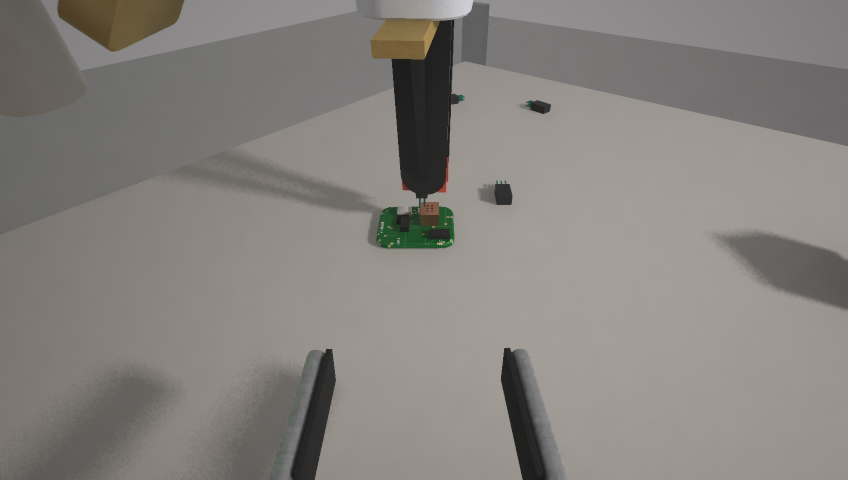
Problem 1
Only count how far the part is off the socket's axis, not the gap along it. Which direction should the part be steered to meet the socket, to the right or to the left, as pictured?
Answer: It should be steered to the right.
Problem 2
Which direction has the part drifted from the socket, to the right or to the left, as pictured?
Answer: It has drifted to the left.
